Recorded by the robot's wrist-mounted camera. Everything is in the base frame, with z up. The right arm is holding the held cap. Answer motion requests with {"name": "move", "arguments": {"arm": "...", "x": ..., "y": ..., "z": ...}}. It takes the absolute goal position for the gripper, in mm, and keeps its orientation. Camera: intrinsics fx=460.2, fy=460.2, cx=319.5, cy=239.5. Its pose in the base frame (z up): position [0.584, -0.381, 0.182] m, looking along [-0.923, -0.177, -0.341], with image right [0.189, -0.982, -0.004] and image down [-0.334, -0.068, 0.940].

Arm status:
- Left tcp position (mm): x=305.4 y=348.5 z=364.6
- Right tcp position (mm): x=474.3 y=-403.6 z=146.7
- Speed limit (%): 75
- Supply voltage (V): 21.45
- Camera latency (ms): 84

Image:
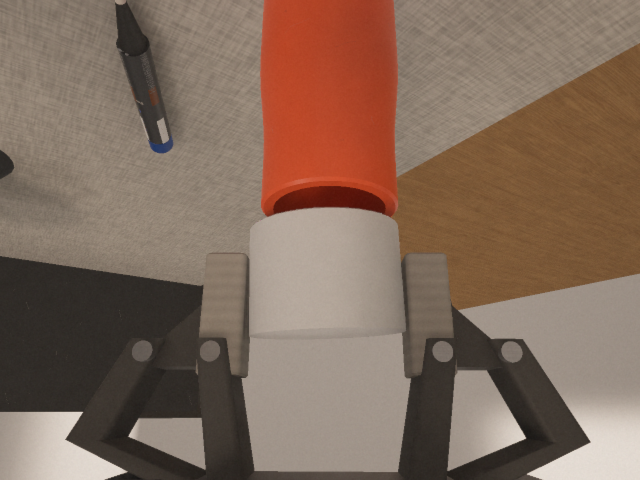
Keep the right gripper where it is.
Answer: {"name": "move", "arguments": {"arm": "right", "x": 474.3, "y": -403.6, "z": 146.7}}
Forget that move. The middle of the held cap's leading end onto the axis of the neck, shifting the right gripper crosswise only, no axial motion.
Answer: {"name": "move", "arguments": {"arm": "right", "x": 481.3, "y": -403.6, "z": 146.7}}
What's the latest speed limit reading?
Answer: 75%
